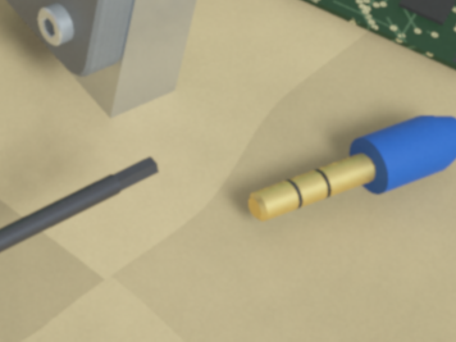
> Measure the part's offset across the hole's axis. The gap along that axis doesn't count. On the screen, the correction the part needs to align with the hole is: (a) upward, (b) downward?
(a) upward

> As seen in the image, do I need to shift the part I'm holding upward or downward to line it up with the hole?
upward

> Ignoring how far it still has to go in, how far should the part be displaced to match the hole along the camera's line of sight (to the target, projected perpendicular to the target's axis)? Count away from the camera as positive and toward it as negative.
+22.0 mm

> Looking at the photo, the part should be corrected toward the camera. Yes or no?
No

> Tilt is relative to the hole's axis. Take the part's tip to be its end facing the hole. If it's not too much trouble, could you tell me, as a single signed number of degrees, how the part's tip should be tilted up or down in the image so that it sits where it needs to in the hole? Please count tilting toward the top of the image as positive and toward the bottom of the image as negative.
-2°

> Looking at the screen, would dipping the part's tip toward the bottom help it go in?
Yes

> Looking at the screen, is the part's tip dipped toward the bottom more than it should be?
No
